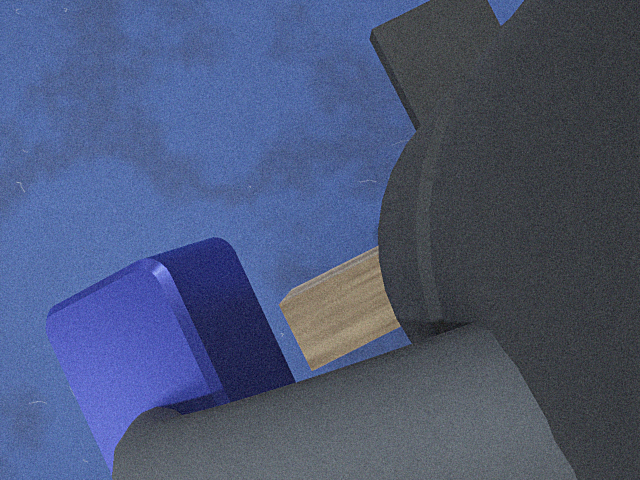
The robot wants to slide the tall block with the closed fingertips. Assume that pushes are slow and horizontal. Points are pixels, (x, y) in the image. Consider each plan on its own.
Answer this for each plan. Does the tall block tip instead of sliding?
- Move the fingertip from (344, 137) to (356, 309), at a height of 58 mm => Yes.
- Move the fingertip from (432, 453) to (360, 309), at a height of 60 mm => Yes.
